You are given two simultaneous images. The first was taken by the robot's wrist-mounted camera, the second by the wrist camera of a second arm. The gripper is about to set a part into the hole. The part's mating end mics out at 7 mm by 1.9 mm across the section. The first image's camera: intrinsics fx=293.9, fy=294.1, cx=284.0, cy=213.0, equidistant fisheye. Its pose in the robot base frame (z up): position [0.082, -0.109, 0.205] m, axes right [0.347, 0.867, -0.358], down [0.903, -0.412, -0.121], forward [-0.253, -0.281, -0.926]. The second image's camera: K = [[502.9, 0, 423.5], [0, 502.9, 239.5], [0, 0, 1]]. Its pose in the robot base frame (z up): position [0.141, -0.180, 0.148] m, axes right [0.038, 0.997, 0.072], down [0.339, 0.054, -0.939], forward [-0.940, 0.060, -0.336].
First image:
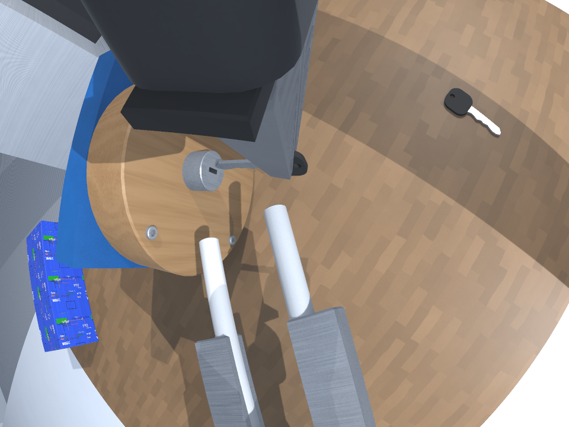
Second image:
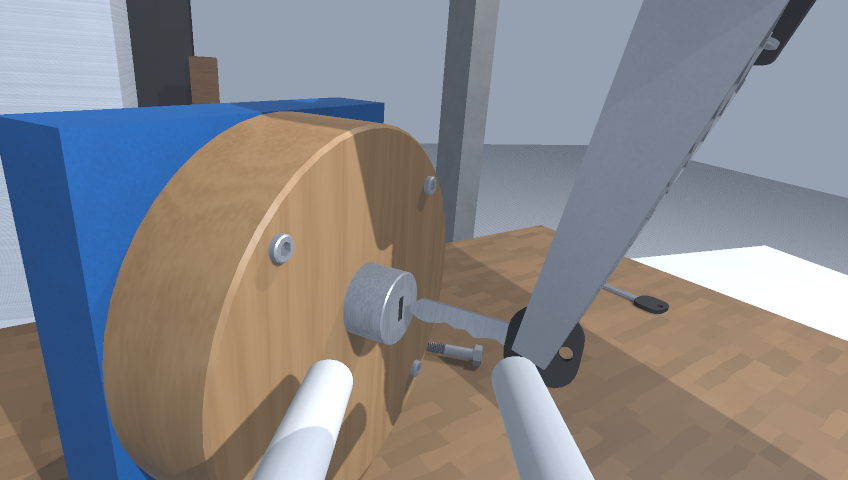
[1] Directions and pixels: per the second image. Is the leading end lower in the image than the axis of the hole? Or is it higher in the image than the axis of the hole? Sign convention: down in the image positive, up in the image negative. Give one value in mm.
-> -1

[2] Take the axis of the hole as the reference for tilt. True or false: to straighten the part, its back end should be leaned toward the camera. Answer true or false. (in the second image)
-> true

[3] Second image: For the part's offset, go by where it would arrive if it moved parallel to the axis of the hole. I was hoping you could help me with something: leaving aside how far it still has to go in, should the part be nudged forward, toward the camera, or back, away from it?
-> forward

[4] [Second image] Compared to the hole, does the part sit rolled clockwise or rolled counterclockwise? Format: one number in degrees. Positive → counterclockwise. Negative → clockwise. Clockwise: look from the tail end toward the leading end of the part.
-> -15

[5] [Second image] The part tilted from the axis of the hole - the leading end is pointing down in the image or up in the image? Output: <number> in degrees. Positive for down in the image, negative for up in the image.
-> 0

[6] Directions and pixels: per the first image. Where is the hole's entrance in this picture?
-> (213, 170)

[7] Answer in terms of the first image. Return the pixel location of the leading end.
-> (216, 165)

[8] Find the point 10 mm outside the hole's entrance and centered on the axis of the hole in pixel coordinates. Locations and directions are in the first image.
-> (228, 170)

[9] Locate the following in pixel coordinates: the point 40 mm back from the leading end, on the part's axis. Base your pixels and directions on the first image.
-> (286, 163)

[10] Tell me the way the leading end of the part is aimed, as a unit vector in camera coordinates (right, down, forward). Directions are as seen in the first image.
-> [-0.94, -0.04, 0.34]

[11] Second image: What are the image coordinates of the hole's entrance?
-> (400, 308)

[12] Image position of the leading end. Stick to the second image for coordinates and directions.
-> (411, 306)

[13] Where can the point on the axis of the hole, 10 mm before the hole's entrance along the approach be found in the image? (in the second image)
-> (431, 318)

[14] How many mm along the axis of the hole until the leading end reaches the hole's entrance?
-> 2 mm

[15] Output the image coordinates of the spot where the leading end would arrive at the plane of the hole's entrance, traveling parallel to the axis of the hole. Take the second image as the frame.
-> (405, 305)

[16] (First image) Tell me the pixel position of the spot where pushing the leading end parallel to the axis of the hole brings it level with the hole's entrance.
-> (213, 165)

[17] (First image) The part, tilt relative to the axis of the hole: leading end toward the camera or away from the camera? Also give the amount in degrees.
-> Toward, 2°

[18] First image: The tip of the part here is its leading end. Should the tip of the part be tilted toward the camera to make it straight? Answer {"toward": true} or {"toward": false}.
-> {"toward": false}
